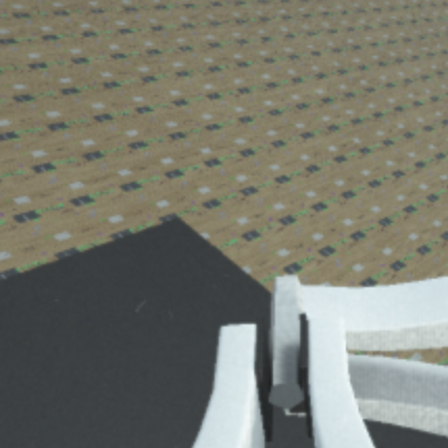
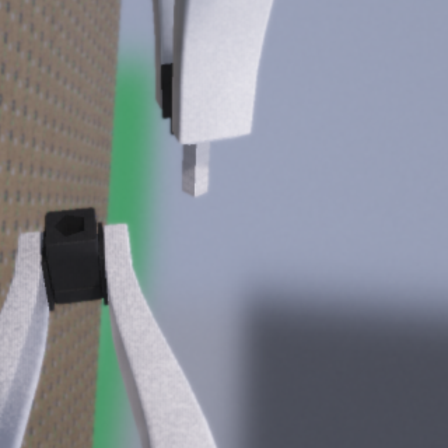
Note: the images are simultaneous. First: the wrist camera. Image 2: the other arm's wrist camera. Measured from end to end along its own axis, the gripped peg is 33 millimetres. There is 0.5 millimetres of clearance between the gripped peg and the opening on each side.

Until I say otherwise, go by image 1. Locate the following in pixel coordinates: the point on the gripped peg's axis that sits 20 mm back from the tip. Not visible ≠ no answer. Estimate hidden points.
(286, 348)
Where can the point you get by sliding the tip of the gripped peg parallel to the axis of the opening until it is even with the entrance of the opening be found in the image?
(287, 282)
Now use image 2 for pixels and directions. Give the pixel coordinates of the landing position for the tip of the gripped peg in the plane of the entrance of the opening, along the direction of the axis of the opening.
(194, 193)
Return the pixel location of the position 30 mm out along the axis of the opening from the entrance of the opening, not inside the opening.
(57, 127)
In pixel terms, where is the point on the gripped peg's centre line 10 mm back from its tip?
(195, 158)
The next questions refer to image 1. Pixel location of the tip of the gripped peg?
(287, 286)
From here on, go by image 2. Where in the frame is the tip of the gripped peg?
(194, 188)
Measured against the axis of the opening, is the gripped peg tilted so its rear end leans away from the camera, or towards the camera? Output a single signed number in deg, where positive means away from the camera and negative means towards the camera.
2
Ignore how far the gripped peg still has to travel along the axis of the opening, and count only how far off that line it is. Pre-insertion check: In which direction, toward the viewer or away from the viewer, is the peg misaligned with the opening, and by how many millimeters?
Away from the viewer, 10 mm
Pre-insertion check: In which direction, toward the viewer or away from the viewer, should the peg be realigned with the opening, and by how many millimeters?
Toward the viewer, 10 mm
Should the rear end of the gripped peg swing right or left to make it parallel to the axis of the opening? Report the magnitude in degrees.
0°
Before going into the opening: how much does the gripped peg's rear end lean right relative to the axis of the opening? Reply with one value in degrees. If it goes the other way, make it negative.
0
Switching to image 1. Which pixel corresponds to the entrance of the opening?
(315, 394)
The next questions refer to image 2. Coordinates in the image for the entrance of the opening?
(70, 225)
